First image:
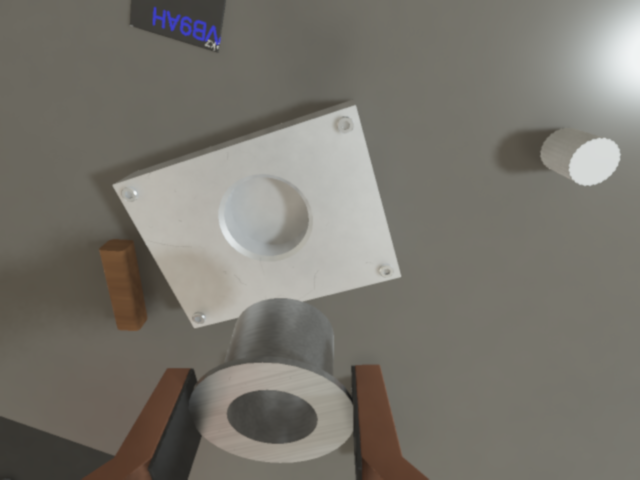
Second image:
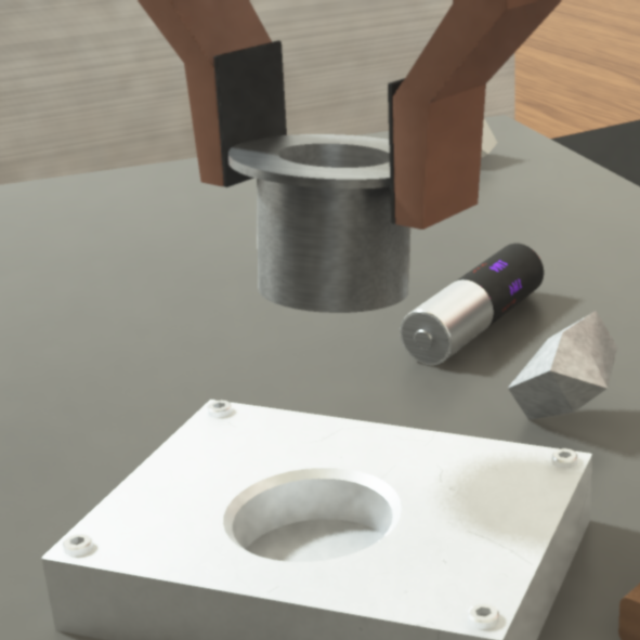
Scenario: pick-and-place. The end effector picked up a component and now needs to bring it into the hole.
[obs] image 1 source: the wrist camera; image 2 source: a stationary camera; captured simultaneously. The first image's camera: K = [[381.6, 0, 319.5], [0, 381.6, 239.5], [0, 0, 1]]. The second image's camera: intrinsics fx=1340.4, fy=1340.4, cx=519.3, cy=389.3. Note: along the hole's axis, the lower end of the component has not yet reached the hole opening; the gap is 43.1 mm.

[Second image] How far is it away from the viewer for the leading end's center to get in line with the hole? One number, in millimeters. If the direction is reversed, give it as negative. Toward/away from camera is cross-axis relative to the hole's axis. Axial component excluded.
-26.3

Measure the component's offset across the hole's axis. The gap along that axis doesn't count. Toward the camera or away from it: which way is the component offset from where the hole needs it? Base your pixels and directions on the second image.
Away

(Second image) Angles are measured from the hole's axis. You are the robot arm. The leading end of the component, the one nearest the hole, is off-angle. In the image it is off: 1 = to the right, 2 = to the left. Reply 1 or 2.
2

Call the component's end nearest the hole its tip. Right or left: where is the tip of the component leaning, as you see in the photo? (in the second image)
left

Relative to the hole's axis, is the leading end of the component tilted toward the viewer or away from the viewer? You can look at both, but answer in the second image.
Toward

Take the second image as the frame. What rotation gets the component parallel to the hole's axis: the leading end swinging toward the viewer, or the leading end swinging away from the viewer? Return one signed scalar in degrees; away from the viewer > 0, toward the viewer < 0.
5

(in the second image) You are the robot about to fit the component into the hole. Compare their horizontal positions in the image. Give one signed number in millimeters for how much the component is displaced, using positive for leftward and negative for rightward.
-8.5 mm

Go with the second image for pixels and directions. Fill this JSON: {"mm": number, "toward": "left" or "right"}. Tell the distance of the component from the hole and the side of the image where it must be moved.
{"mm": 8.5, "toward": "left"}
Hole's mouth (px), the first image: (265, 220)
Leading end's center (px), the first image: (284, 335)
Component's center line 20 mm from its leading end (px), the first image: (277, 384)
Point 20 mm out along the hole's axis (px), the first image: (257, 241)
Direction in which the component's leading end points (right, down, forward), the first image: [0.03, -0.54, 0.84]
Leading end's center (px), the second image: (334, 289)
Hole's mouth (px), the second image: (312, 512)
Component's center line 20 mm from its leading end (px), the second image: (335, 203)
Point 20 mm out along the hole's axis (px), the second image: (306, 434)
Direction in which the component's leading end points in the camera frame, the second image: [-0.06, 0.93, 0.37]
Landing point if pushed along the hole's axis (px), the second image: (344, 452)
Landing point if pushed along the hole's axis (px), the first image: (295, 271)

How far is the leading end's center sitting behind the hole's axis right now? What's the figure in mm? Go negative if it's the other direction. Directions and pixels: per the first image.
20.8
